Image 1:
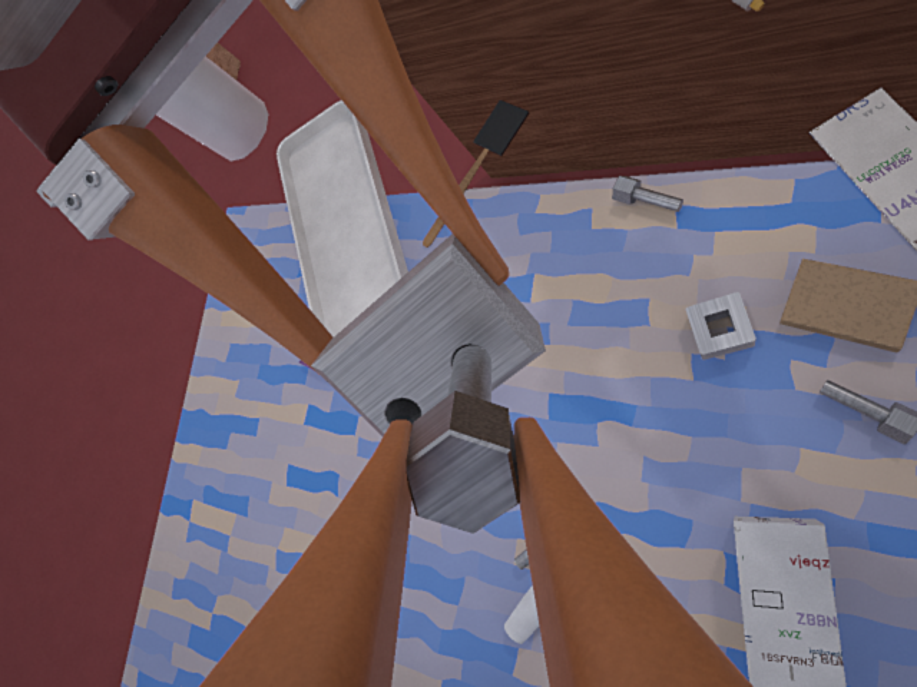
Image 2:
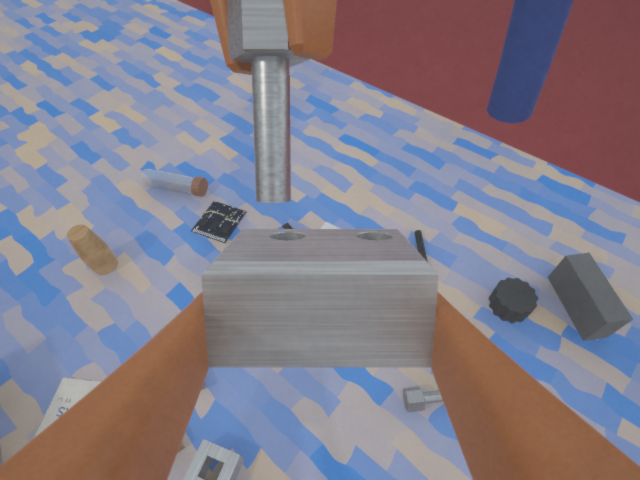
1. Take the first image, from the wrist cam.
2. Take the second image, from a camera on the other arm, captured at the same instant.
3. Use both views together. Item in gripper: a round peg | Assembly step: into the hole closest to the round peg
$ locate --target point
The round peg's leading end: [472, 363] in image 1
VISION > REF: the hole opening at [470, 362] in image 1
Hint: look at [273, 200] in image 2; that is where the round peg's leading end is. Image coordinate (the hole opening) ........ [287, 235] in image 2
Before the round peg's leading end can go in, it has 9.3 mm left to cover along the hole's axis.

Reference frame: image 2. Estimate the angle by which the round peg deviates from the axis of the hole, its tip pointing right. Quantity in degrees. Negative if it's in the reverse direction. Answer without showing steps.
0

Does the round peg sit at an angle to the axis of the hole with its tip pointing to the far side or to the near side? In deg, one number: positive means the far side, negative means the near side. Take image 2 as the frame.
0

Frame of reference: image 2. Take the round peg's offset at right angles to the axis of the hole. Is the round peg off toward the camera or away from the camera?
toward the camera

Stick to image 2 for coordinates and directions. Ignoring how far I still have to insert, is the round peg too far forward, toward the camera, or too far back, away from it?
It's too far forward.

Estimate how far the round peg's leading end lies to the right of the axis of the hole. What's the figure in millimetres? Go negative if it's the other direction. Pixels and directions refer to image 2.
-3.2

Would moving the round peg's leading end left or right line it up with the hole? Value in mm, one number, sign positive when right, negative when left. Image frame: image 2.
3.2
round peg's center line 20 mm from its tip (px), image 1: [468, 406]
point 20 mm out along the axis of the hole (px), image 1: [466, 400]
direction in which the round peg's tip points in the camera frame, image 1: [0.06, -0.36, 0.93]
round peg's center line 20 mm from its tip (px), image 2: [271, 113]
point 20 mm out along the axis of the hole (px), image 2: [286, 154]
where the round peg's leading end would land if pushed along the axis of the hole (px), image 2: [274, 237]
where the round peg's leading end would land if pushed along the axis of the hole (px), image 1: [473, 348]
